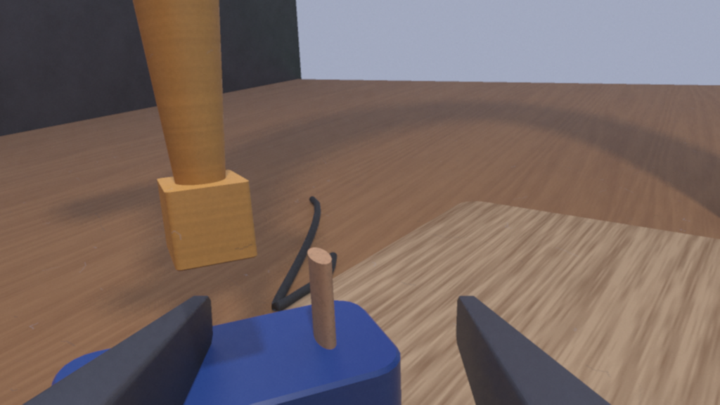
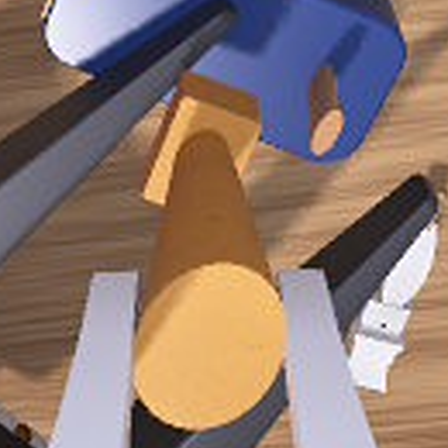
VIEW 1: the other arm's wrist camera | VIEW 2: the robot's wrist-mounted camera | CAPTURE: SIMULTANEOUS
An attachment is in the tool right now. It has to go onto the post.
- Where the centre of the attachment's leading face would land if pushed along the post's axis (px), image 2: x=202, y=110

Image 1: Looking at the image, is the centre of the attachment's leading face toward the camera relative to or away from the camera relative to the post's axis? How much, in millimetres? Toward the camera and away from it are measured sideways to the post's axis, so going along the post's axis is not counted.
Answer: Toward, 10.3 mm

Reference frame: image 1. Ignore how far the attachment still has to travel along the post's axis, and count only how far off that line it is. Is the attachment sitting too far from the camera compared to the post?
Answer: No
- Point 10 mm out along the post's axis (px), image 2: x=330, y=157

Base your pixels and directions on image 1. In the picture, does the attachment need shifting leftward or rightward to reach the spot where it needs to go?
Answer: It needs shifting rightward.

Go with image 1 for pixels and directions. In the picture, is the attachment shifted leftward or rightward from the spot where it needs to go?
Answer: It's shifted leftward.

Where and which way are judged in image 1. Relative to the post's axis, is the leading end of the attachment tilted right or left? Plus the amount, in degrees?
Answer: Right, 1°
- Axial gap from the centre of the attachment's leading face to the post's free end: 7.9 mm
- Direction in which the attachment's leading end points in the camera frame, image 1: [0.08, 0.98, 0.20]
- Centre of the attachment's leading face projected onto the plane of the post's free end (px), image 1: x=214, y=286

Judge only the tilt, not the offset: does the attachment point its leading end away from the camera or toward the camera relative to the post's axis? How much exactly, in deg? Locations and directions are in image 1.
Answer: Toward, 6°

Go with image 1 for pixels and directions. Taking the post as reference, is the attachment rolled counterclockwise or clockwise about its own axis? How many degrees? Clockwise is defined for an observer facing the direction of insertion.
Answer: Counterclockwise, 2°

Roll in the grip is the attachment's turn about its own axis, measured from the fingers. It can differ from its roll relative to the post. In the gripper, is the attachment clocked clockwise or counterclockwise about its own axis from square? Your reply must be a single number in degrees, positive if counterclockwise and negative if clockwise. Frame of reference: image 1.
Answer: -22
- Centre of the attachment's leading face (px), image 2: x=200, y=129
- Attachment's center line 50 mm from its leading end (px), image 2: x=205, y=257
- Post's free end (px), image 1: x=319, y=255
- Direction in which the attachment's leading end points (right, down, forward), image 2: [0.01, -0.27, 0.96]
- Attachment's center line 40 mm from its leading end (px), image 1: x=183, y=50
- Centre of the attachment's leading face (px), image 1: x=210, y=251
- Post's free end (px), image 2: x=326, y=132
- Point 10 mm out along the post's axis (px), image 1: x=316, y=214
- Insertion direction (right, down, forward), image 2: [0.06, -0.37, 0.93]

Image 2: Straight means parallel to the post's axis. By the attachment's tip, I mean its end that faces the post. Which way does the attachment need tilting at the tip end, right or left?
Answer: Right

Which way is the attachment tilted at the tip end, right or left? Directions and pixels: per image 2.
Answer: Left
